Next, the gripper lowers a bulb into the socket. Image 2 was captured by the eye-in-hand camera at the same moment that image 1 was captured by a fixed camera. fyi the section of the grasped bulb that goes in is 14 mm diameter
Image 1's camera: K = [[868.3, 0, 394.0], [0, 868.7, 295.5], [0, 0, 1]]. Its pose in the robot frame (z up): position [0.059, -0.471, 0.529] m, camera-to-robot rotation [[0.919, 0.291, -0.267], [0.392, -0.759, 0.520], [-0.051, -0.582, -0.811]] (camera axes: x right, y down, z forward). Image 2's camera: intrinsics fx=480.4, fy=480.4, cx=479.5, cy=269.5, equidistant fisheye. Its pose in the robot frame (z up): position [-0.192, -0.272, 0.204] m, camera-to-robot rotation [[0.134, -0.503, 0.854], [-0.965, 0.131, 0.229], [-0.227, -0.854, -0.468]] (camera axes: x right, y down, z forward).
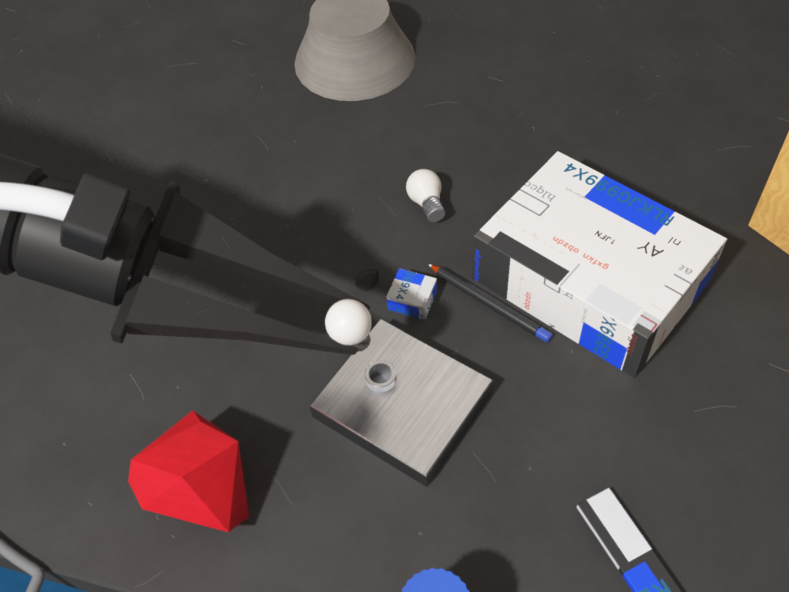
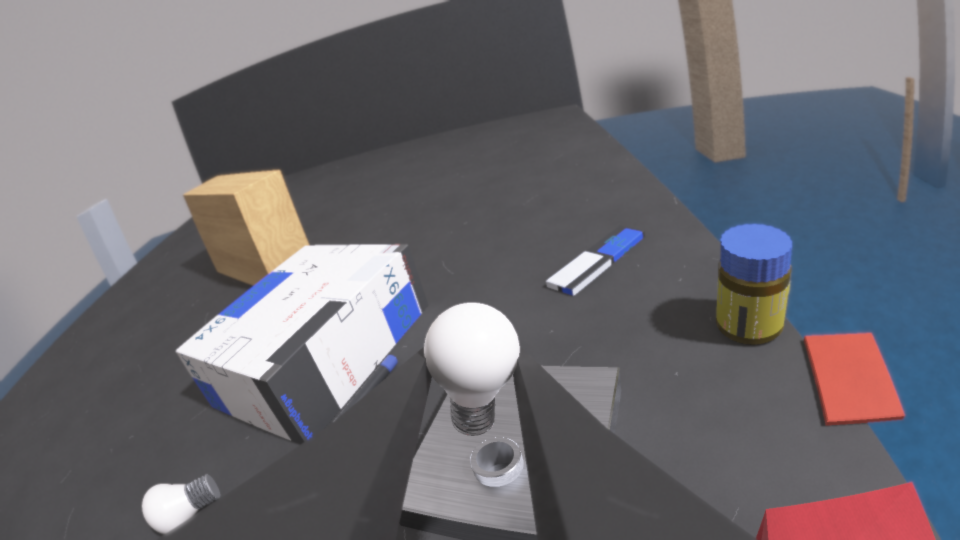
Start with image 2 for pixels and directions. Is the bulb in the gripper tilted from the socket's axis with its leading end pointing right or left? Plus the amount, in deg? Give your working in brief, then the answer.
Leading end at (472, 419)
30 mm back along its center line: (471, 350)
If it were straight, that would be at (447, 347)
The difference has a component of 22.0 px right
At about 3.61 px/mm, that's 22.0 / 3.61 = 6.1 mm
Its rear end leans asin(6.1 / 30) = 12° that way, so its leading end points left
Answer: 12° left
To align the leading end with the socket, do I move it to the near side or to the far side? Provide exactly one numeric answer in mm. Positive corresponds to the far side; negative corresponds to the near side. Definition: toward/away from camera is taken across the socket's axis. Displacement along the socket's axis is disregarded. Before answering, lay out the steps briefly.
Image 2: leading end at (472, 419), socket at (494, 456)
Image 1: leading end at (359, 341), socket at (380, 373)
Let g be the gap along the axis, d the offset away from image 2's camera, and s the offset to the right in image 2
s ≈ -3.0 mm
In image 2 it looks 13.2 mm out along the axis: 0.65 g + 0.76 d + 0.01 s = 13.2
In image 1 it looks -9.8 mm across the axis (right is positive): 0.99 d - 0.14 s = -9.8
Solving: g = 32.4 mm, d = -10.3 mm
Answer: 10.3
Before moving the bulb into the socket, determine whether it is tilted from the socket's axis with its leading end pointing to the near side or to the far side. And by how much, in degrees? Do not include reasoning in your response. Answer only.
7° to the far side
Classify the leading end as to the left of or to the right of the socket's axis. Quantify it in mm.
3.0 mm left
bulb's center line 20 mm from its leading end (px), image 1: (352, 328)
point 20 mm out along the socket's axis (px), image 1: (378, 356)
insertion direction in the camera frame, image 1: [0.05, 0.58, 0.81]
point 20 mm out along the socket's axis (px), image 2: (483, 421)
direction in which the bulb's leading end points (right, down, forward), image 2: [0.00, 0.84, 0.54]
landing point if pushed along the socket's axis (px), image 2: (494, 478)
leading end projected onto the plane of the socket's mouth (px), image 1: (364, 369)
